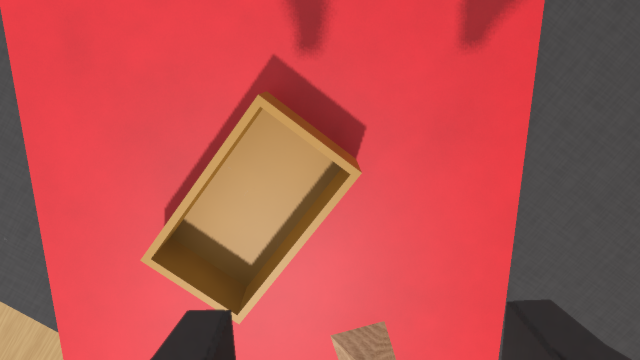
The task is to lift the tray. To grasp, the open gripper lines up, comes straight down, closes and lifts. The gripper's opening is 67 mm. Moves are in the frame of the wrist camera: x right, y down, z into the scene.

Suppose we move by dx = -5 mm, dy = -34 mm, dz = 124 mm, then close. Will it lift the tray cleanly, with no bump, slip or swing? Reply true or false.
true

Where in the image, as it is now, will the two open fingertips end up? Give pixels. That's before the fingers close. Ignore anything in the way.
[272, 193] and [394, 189]

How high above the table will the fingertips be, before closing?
16 mm

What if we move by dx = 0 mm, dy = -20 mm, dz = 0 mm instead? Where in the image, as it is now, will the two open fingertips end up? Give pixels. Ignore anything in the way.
[235, 266] and [502, 257]

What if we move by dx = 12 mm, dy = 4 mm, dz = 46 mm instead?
[294, 305] and [480, 299]

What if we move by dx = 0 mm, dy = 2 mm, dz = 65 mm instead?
[267, 286] and [432, 281]

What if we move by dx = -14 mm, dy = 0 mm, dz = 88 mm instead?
[243, 269] and [389, 265]
